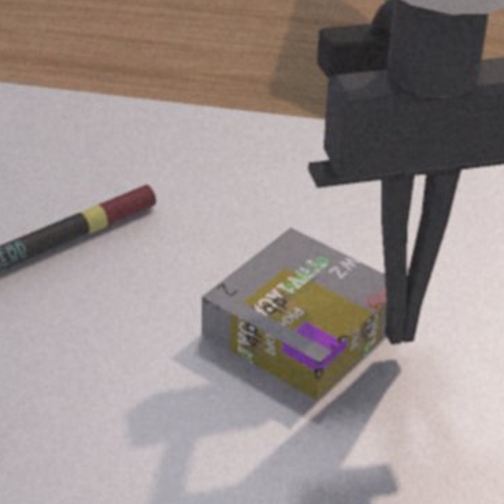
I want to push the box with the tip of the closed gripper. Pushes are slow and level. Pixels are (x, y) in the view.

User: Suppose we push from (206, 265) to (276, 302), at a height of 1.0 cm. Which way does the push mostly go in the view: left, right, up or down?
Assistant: right

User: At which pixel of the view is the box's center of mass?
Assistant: (303, 309)

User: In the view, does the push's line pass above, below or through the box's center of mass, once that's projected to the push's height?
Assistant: Through it

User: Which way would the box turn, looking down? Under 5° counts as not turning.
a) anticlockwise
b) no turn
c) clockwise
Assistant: b
